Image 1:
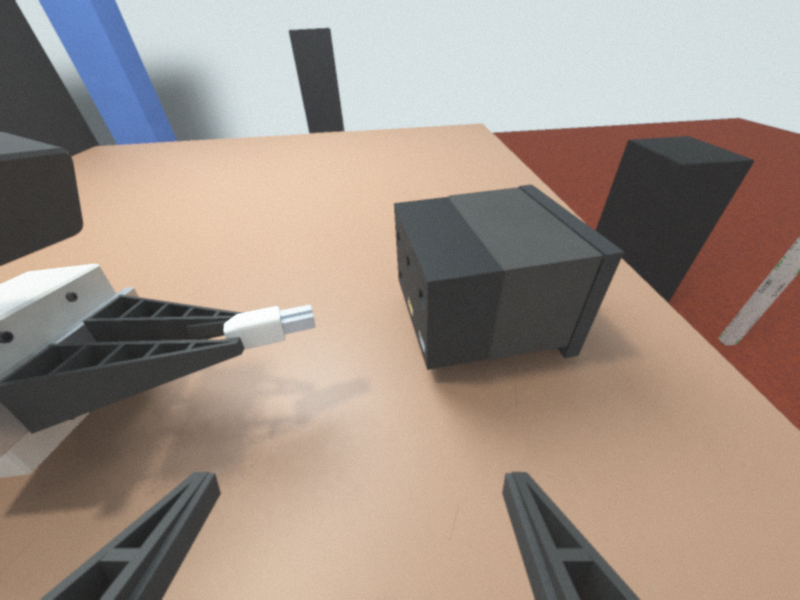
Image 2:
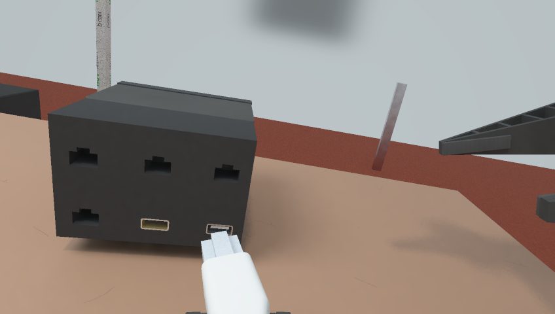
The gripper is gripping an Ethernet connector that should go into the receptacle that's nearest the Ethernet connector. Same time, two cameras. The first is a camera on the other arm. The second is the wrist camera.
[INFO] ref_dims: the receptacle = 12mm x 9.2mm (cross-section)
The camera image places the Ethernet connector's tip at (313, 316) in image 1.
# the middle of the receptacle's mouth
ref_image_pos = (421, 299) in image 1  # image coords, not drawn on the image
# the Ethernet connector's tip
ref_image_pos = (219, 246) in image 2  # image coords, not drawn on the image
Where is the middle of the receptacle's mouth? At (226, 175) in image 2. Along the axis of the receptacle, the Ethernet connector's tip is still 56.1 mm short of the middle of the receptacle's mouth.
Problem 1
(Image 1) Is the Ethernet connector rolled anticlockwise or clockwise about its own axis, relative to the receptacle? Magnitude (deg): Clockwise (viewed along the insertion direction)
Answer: Anticlockwise, 10°
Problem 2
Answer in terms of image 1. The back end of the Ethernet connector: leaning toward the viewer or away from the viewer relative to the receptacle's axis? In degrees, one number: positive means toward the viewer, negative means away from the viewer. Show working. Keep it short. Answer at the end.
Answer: If it were straight, the Ethernet connector would be seen about 98° from end-on
It's seen about 87° from end-on
Its back end leans 98 - 87 = 11° toward the viewer, so its tip points away from the viewer
Answer: 11
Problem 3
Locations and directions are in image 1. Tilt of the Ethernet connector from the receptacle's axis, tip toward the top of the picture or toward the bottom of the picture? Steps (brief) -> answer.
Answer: Tip at (313, 316)
30 mm back along its center line: (249, 330)
If it were straight, that would be at (251, 326)
The difference has a component of 3.8 px toward the bottom of the picture
At about 2.06 px/mm, that's 3.8 / 2.06 = 1.8 mm
Its back end leans asin(1.8 / 30) = 3° that way, so its tip points toward the top of the picture
Answer: Up
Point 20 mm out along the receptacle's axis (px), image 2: (225, 194)
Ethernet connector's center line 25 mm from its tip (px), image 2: (233, 299)
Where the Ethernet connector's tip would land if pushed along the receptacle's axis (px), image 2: (225, 176)
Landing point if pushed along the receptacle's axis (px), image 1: (421, 299)
